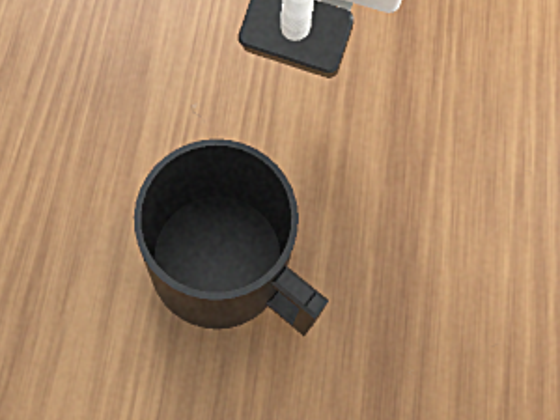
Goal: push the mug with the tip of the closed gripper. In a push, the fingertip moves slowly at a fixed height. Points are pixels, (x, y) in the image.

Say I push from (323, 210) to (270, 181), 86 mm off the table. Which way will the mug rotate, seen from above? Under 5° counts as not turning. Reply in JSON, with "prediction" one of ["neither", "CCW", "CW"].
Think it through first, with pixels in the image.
In the image, it goes mostly left.
The center of mass is at (225, 249). Projected to the push's height, it's at (225, 228).
The push's line passes above the center of mass.
Pushing left, above the center of mass, turns it counterclockwise.
Answer: {"prediction": "CCW"}
